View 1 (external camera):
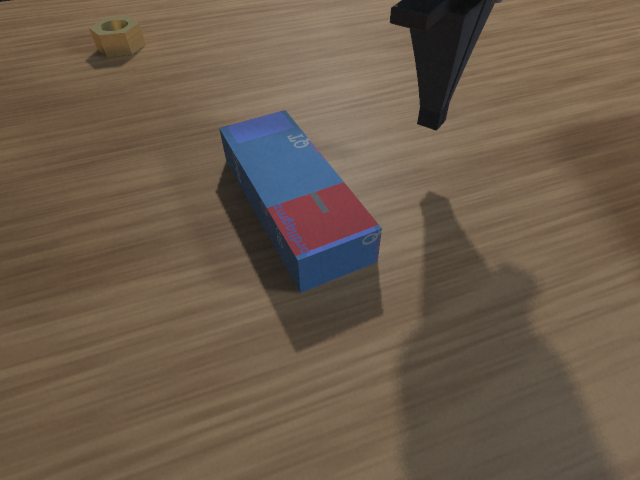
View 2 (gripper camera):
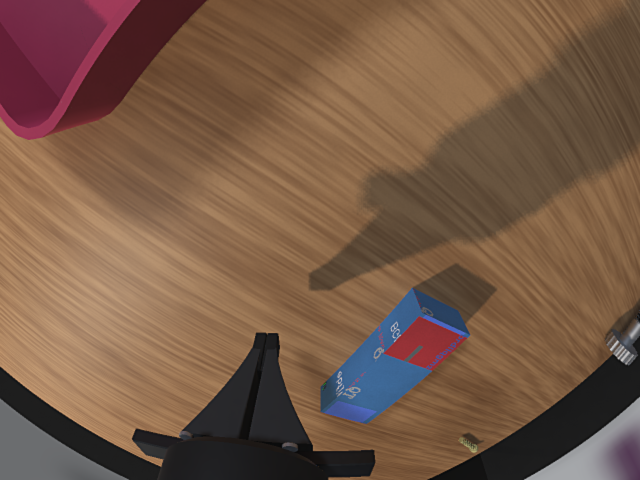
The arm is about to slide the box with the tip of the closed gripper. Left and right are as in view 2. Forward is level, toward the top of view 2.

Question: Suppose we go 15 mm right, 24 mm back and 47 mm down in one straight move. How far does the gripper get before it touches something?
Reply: About 31 mm
